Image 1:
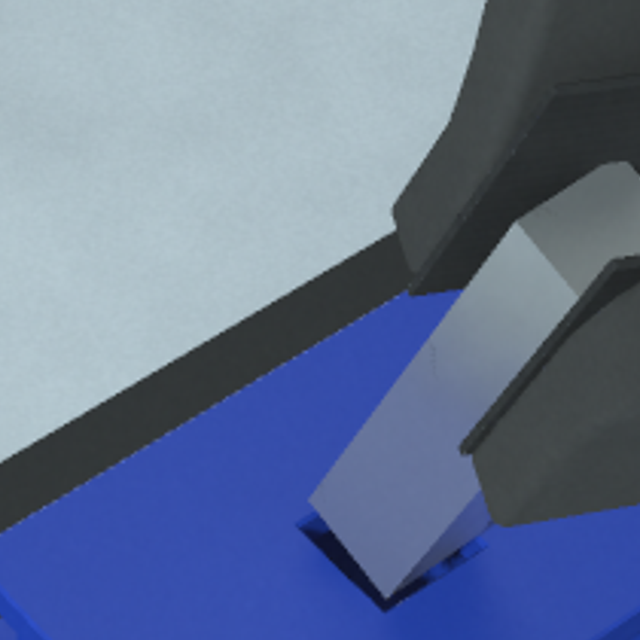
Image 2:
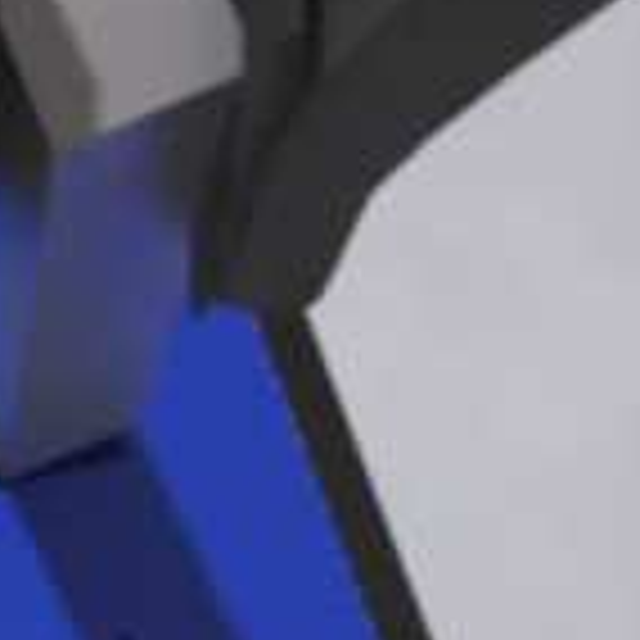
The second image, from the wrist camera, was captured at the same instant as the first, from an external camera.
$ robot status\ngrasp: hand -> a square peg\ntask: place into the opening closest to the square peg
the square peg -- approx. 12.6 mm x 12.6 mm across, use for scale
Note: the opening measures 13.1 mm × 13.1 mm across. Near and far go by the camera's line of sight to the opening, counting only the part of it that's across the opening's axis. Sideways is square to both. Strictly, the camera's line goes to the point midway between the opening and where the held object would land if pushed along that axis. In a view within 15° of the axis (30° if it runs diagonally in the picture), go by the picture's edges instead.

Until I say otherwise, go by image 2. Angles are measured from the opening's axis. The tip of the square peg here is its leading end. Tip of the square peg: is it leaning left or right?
Right.

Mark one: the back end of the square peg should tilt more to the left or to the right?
right

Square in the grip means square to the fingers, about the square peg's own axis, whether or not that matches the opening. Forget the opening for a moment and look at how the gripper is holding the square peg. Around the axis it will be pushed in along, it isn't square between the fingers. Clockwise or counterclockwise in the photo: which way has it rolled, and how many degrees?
counterclockwise, 23 degrees

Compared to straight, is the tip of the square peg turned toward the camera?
No
